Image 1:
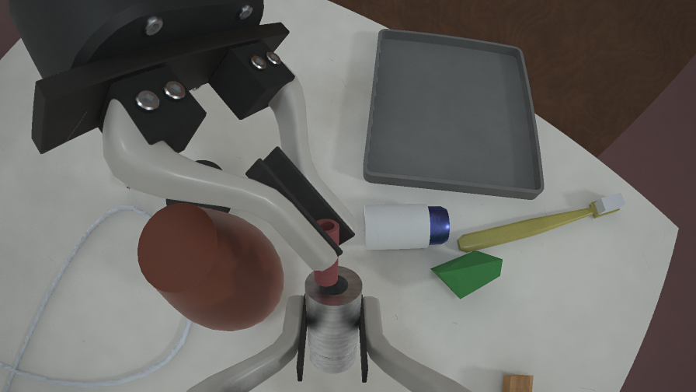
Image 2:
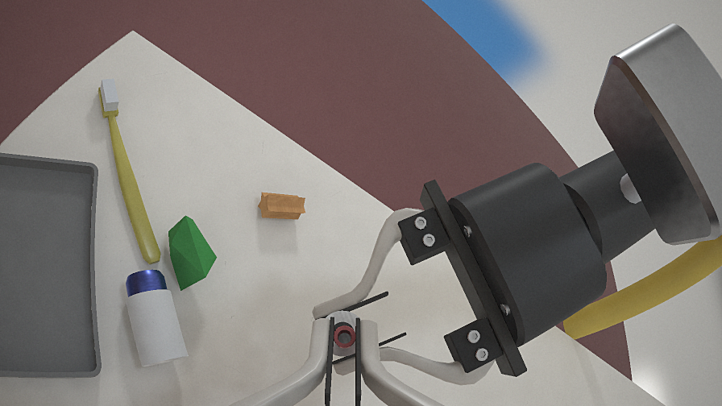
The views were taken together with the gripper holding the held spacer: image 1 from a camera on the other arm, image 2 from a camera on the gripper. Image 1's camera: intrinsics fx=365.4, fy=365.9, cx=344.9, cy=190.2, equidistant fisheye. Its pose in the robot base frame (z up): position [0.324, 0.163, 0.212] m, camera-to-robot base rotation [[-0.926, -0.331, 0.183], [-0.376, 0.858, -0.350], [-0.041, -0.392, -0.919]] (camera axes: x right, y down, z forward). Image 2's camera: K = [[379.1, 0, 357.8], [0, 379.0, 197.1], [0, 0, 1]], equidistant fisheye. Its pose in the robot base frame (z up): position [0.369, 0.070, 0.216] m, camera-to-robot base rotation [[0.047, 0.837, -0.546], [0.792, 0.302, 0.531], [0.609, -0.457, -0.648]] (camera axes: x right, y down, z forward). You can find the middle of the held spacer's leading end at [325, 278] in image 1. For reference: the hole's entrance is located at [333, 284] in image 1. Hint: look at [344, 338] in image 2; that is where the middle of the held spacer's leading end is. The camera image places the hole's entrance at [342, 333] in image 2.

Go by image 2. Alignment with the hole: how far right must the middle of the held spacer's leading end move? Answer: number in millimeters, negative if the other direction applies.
-0.7

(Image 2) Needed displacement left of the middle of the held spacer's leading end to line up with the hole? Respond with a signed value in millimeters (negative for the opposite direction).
0.7

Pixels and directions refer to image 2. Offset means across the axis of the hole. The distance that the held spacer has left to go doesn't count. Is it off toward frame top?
No

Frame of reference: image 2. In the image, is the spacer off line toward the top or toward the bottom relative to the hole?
Toward the bottom

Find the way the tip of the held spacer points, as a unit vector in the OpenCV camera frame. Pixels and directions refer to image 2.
[-0.03, 0.40, 0.92]

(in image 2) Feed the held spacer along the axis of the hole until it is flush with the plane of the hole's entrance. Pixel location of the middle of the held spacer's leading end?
[344, 339]

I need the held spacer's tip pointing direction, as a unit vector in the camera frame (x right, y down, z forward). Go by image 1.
[-0.03, 0.87, 0.50]

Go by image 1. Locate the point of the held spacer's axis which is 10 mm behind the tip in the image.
[325, 252]

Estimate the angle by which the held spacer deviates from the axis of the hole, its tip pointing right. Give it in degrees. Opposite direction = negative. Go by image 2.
0.0

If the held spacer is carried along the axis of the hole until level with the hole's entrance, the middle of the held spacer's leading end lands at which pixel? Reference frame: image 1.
[326, 284]

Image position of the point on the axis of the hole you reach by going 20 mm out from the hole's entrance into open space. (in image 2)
[342, 330]

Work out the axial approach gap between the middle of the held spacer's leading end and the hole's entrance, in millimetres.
2.5 mm

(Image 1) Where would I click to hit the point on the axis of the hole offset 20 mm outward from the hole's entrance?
[334, 230]

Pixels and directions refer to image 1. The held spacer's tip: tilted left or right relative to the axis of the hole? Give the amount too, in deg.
0.0 degrees

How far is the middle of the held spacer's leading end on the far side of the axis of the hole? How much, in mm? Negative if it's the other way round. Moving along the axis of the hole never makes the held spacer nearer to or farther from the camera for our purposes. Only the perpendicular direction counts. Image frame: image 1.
0.2

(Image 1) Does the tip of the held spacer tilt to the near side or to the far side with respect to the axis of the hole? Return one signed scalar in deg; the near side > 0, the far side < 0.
0.0
